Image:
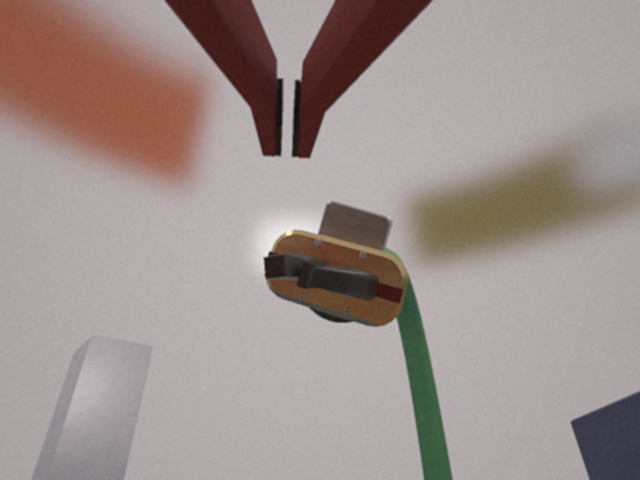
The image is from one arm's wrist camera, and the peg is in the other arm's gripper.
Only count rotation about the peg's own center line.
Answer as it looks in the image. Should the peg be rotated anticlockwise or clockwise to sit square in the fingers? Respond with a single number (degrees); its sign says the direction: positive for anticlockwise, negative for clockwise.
-23
